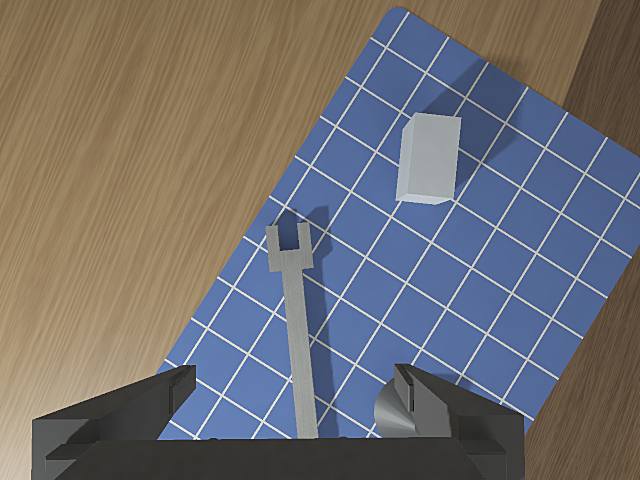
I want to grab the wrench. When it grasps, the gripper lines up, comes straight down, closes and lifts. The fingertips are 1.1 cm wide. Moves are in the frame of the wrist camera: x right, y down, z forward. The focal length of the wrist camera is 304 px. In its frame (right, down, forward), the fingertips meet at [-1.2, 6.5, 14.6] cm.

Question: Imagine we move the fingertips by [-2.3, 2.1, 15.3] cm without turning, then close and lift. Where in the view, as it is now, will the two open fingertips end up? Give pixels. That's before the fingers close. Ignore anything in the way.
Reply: [236, 327] and [332, 327]

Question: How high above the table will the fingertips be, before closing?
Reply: 0.6 cm

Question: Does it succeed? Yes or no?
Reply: Yes
